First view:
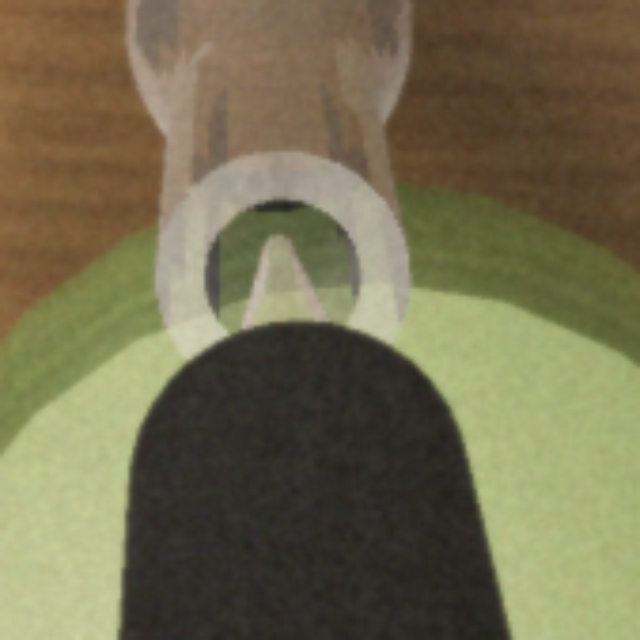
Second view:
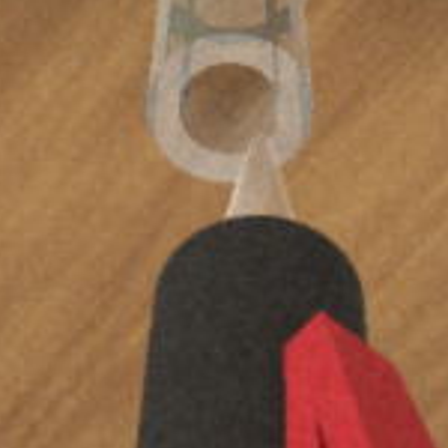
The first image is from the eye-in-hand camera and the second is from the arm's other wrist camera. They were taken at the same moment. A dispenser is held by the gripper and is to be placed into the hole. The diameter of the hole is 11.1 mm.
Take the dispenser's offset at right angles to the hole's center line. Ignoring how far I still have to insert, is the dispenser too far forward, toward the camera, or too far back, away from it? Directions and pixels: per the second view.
It's too far back.
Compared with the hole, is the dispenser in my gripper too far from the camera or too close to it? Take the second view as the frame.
It's too far from the camera.
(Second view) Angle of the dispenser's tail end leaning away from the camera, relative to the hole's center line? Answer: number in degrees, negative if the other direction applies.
0
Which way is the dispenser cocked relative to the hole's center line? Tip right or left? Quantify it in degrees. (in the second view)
right, 1°
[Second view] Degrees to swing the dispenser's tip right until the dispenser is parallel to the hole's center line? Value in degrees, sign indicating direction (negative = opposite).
-1
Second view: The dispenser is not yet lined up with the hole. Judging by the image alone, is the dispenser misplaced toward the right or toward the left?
Toward the right
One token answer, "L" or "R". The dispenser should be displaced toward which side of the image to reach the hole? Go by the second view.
L
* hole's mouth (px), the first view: (282, 277)
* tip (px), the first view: (278, 250)
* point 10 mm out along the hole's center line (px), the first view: (286, 352)
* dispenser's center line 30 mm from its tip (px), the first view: (302, 527)
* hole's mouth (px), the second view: (229, 109)
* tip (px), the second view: (260, 142)
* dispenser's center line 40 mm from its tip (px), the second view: (257, 413)
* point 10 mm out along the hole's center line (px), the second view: (229, 159)
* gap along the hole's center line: 3.8 mm
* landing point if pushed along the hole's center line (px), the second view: (260, 124)
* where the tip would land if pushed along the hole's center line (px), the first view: (277, 224)
